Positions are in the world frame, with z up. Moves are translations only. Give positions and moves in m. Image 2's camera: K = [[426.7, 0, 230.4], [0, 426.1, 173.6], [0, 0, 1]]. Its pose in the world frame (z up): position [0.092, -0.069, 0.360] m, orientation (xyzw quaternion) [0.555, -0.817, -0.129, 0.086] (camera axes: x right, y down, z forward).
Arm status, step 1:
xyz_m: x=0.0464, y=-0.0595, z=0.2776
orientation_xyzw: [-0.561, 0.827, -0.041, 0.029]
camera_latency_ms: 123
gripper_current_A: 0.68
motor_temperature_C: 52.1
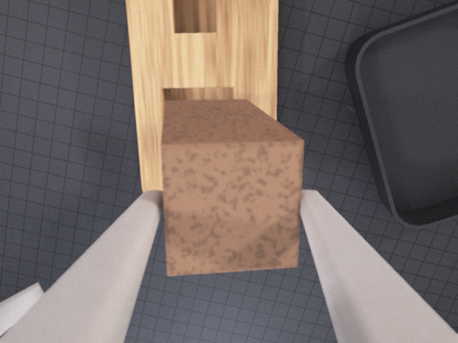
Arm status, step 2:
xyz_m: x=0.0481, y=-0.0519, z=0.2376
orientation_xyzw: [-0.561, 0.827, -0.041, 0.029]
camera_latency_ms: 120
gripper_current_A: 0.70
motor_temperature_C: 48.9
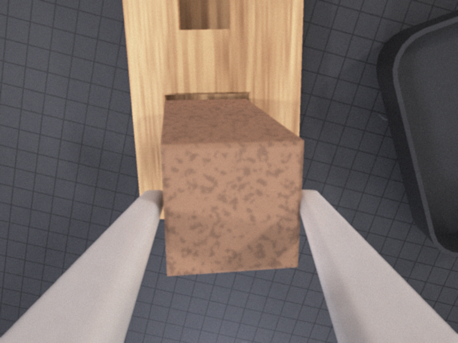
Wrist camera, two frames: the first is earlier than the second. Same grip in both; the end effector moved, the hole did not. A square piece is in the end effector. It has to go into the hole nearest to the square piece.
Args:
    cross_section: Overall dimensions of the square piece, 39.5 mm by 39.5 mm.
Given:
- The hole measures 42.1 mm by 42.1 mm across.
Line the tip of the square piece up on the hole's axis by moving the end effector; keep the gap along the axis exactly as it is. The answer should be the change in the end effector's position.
x=0.0002, y=-0.0004, z=0.0000

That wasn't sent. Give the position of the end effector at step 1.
x=0.0464, y=-0.0595, z=0.2776

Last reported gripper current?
0.70 A
